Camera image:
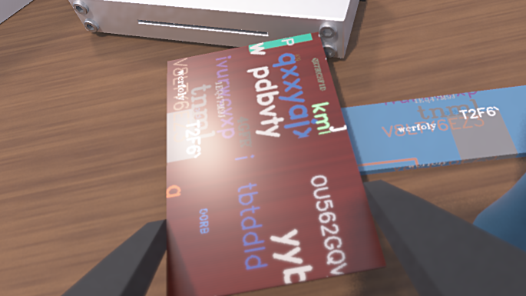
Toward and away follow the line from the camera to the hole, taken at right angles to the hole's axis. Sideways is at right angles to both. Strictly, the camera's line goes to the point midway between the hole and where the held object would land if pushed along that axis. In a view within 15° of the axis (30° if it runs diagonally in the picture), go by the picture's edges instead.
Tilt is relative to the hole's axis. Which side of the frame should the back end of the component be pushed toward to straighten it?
Left
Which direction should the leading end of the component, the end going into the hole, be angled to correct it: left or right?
right
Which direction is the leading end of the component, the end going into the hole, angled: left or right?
left
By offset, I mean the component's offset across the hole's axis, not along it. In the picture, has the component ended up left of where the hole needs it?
No
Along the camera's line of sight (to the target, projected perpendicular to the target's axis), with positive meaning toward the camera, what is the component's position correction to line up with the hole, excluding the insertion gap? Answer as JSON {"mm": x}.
{"mm": -15.4}
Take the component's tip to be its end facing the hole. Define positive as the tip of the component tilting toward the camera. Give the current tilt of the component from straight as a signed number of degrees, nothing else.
-13
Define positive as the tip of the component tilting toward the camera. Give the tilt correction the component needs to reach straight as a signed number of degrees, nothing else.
13
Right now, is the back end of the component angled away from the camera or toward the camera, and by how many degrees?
Toward the camera, 13 degrees
